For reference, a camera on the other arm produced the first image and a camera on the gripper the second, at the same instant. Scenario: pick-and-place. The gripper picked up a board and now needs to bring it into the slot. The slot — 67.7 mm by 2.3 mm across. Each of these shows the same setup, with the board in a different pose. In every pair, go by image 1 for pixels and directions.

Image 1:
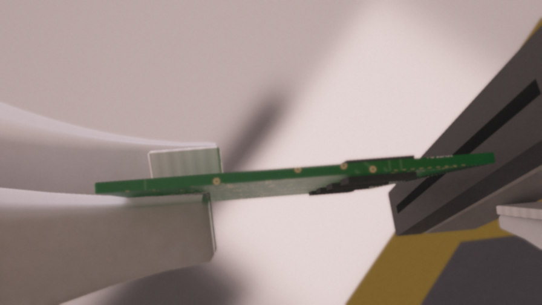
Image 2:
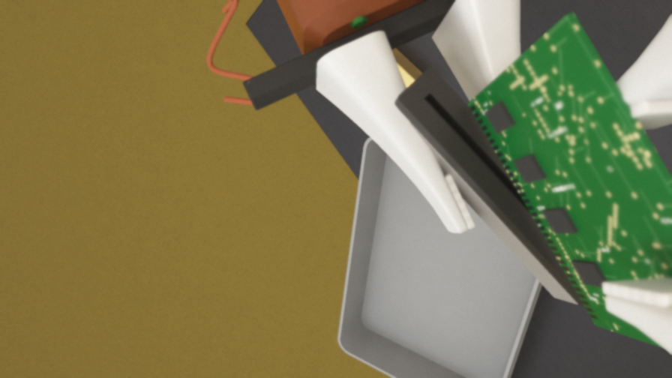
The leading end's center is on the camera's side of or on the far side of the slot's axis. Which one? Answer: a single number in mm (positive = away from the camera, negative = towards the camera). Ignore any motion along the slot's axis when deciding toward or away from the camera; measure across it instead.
7.9
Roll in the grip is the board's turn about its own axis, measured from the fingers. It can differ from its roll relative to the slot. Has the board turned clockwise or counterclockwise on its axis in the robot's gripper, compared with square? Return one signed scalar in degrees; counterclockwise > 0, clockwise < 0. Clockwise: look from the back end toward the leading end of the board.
25
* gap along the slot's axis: 3.7 mm

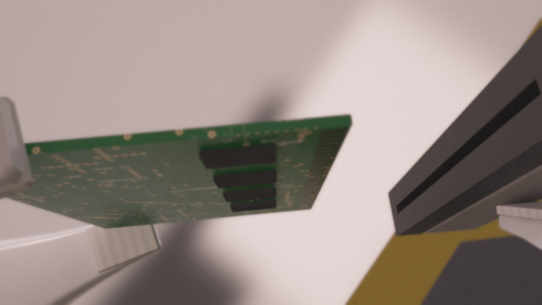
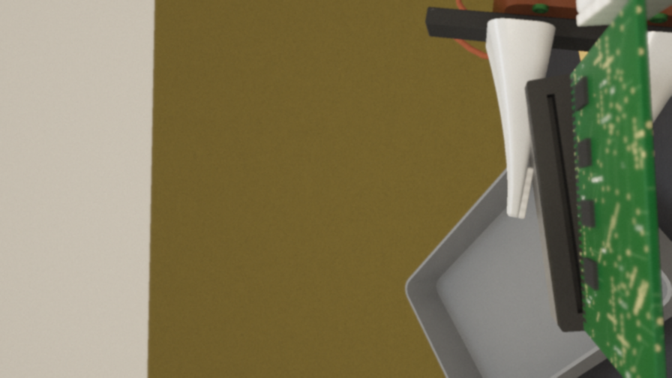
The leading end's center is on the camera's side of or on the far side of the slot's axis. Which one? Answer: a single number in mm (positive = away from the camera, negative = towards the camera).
0.1
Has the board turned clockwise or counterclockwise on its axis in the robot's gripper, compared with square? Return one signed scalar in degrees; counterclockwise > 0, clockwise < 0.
-2
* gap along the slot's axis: 24.4 mm
